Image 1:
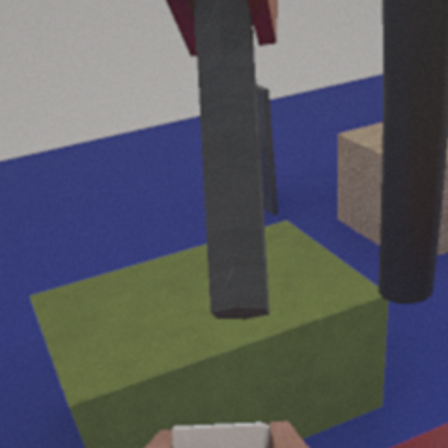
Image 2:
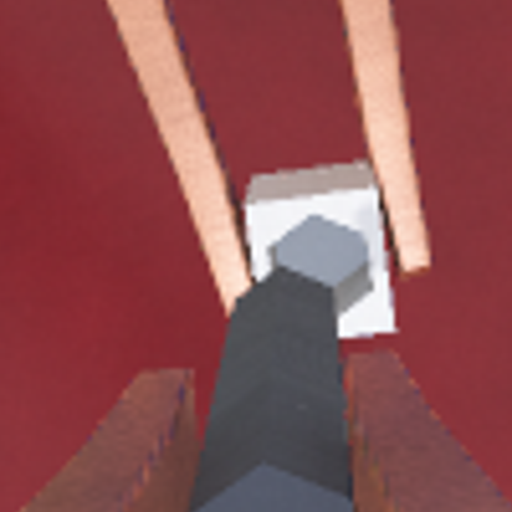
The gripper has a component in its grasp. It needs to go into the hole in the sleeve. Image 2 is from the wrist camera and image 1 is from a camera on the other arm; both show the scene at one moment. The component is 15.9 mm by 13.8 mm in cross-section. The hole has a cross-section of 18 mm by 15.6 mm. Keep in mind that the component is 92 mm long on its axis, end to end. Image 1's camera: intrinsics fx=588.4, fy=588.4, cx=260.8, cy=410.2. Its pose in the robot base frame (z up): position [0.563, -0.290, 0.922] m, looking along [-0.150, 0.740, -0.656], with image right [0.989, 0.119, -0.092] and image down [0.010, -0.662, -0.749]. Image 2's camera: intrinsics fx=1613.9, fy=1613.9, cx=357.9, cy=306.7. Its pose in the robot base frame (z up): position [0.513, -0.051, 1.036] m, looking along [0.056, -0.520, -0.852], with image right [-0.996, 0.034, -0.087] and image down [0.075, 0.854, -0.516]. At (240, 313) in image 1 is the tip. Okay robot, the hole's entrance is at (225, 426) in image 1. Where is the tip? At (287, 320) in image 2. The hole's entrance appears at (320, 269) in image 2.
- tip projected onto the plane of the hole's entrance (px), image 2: (290, 277)
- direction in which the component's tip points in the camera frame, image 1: [0.06, 1.00, -0.04]
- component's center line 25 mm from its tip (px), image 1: (235, 215)
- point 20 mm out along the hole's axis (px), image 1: (222, 346)
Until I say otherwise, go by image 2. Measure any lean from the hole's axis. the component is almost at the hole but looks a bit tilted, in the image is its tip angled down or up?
its tip is angled down.
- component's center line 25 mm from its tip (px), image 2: (285, 363)
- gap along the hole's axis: 28.0 mm
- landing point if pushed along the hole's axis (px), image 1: (245, 425)
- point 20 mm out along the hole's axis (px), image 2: (320, 298)
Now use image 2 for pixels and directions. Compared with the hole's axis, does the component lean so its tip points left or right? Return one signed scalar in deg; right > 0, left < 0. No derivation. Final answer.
-0.5
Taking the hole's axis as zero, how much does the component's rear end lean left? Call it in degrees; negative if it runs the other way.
-0.5
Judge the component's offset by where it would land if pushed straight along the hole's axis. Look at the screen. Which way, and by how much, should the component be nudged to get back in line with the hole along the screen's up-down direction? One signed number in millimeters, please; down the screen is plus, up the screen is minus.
-1.3 mm
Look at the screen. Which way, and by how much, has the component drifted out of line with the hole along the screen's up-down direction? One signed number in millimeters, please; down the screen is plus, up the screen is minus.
+1.3 mm
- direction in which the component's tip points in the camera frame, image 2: [-0.03, -0.20, 0.98]
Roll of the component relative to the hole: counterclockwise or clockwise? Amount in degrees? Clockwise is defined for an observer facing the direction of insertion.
clockwise, 1.1°
